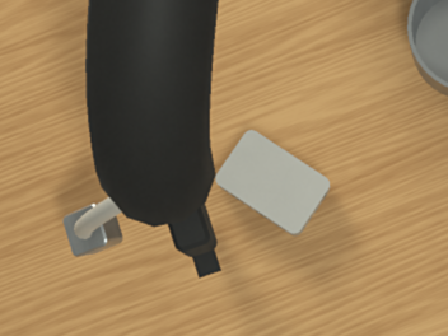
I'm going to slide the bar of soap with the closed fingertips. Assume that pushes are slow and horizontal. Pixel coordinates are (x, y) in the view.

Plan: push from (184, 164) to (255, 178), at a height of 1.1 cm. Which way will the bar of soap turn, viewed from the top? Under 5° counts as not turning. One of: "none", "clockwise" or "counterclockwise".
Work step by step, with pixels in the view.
In the view, it goes mostly right.
The center of mass is at (273, 183).
The push's line passes through the center of mass.
Pushing right, through the center of mass, slides it with almost no turn.
Answer: none
